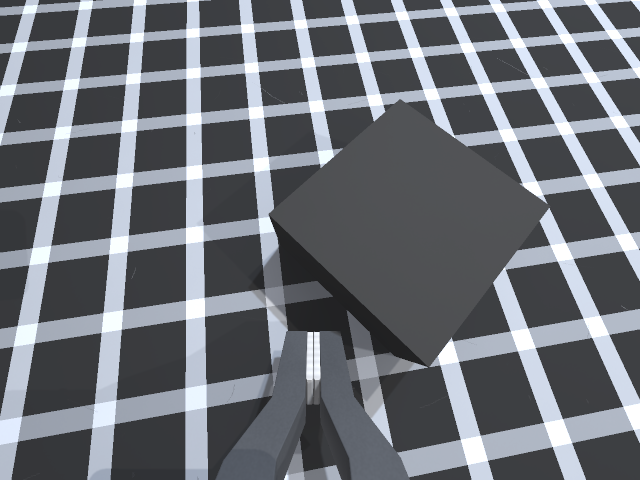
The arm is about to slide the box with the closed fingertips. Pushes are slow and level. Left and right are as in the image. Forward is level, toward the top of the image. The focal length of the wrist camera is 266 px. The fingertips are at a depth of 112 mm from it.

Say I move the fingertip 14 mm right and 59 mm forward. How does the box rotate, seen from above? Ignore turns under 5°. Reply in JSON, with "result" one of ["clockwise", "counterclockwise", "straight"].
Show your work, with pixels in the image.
The push goes from [313, 343] to [341, 214].
In the image, it goes mostly up.
The center of mass is at [397, 228]. Projected to the push's height, it's at [393, 232].
The push's line passes left of the center of mass.
Pushing up, left of the center of mass, turns it clockwise.
Answer: {"result": "clockwise"}
